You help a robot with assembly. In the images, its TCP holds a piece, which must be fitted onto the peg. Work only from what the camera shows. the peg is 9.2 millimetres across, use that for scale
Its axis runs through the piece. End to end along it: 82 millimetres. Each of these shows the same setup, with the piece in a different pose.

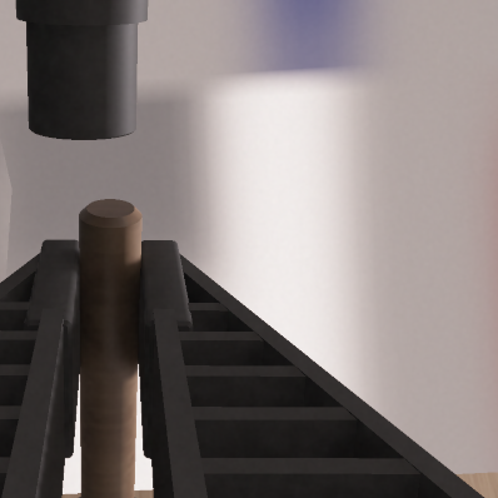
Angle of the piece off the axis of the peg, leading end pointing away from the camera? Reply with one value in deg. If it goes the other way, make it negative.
-7.1
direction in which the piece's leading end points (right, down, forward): [-0.02, 0.92, 0.39]
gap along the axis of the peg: 12.3 mm

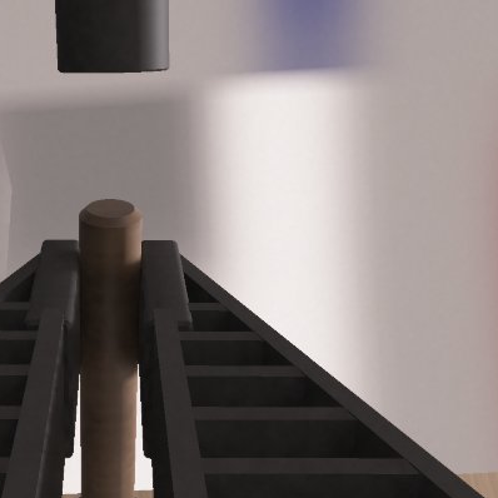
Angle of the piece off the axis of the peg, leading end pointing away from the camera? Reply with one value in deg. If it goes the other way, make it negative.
-13.2
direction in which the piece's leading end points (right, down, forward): [0.02, 0.96, 0.29]
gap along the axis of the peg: 20.7 mm

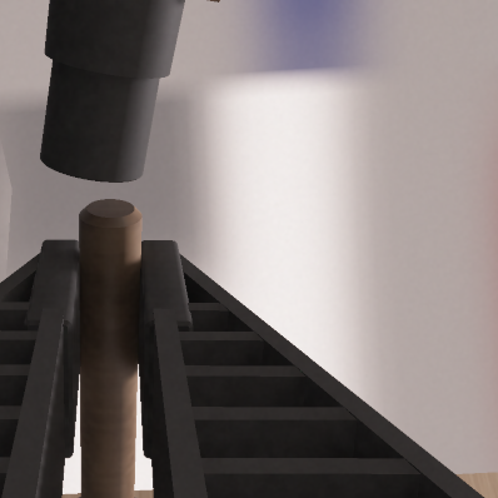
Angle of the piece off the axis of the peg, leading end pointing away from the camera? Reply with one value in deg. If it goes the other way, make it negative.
-5.4
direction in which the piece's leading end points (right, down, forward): [-0.17, 0.90, 0.41]
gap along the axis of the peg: 6.3 mm
